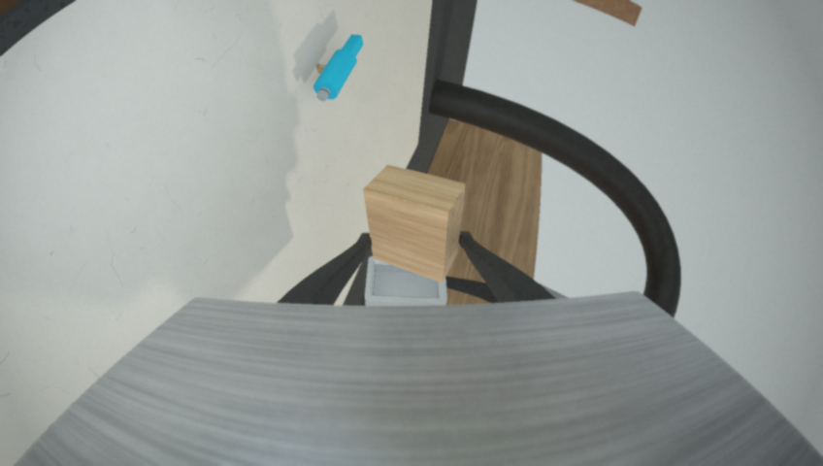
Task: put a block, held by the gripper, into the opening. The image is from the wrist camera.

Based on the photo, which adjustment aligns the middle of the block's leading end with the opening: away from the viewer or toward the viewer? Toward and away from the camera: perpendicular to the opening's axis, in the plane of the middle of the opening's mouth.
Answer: away
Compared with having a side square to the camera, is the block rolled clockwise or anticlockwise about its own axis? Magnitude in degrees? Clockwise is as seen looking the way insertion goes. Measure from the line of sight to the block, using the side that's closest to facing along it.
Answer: clockwise, 26°
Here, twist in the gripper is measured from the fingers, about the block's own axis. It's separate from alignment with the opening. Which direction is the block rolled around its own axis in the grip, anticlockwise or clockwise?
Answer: clockwise
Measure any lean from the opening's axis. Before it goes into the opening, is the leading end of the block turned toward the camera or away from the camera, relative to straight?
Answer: toward
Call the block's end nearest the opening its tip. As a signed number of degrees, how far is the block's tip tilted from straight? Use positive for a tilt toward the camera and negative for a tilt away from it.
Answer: +4°
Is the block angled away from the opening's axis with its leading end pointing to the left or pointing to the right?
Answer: right
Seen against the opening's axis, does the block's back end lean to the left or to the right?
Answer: left
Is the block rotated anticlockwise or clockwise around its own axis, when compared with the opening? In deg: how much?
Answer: clockwise, 26°
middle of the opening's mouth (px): (406, 278)
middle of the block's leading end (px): (415, 256)
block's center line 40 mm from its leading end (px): (414, 197)
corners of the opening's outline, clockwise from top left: (375, 262), (437, 265), (439, 296), (372, 293)
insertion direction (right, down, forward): [-0.08, 0.66, 0.75]
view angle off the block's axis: 42°
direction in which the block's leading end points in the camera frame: [0.02, 0.72, 0.69]
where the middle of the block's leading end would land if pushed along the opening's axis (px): (410, 286)
